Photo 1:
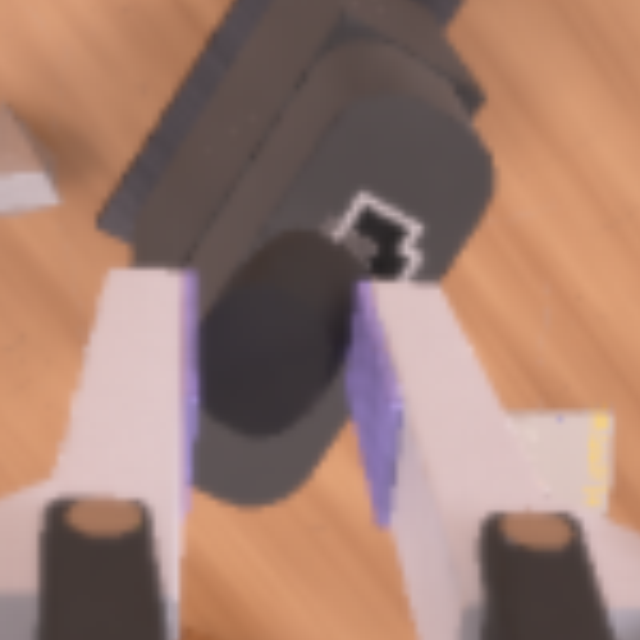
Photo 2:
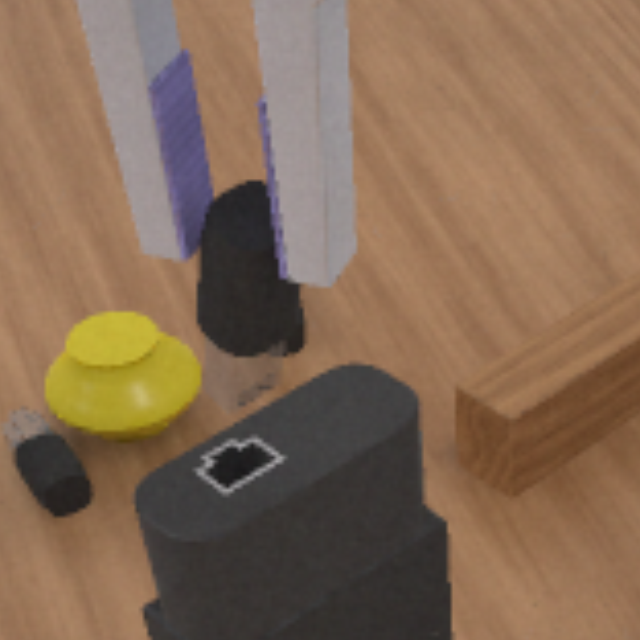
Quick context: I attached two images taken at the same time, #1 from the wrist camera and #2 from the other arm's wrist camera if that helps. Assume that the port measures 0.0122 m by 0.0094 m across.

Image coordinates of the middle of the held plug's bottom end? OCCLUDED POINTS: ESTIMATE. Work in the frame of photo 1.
x=328, y=272

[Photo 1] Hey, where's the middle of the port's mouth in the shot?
x=362, y=255

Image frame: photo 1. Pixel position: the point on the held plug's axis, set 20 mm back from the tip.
x=293, y=316

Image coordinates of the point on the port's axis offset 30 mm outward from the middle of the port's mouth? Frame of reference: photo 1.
x=392, y=356

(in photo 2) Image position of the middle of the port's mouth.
x=240, y=465

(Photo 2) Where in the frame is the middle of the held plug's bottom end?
x=242, y=387

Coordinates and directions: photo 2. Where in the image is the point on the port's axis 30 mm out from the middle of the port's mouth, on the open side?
x=213, y=318

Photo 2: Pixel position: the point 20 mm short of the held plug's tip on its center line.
x=248, y=298

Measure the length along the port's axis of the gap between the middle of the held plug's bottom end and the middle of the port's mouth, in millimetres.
22.4

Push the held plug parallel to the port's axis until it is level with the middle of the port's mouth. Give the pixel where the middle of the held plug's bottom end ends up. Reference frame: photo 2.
x=260, y=494

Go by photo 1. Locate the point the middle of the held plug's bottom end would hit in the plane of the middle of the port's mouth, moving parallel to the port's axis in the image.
x=312, y=204

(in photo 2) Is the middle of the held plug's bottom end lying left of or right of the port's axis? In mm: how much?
2.8 mm right

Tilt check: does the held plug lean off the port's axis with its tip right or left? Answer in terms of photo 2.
left

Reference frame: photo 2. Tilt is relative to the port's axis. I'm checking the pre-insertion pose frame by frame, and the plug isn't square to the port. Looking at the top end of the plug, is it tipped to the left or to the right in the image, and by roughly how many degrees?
To the right, about 9.6°

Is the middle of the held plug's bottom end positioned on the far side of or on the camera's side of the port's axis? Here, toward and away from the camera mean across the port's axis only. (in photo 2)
camera's side

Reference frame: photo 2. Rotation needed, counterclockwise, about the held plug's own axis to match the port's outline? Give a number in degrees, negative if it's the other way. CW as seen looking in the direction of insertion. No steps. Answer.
-1.9

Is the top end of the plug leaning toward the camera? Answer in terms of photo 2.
Yes

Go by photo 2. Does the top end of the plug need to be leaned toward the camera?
No
